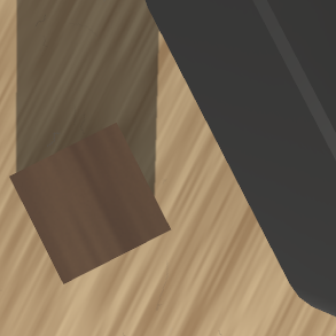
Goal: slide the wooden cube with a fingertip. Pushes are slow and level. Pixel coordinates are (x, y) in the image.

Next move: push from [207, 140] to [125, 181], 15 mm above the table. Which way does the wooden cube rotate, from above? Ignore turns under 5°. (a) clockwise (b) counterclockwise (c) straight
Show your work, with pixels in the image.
In the image, it goes mostly left.
The center of mass is at [87, 202].
The push's line passes through the center of mass.
Pushing left, through the center of mass, slides it with almost no turn.
Answer: c
